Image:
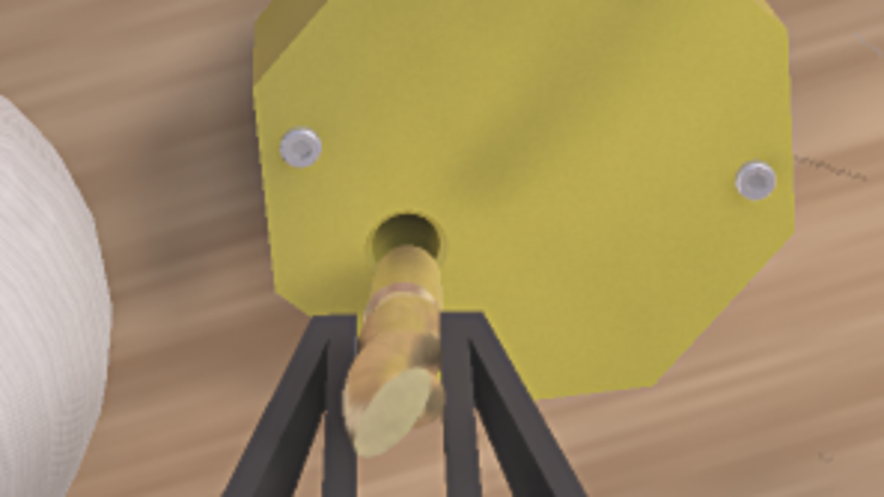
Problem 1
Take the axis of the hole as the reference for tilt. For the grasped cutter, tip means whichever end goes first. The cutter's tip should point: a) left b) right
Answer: a

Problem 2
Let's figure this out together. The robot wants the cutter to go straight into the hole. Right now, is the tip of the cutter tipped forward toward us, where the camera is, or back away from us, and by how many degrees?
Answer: Back away from us, 22.5 degrees.

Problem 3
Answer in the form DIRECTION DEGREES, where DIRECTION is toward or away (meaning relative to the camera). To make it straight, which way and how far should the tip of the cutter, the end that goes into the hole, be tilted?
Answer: toward 22.5
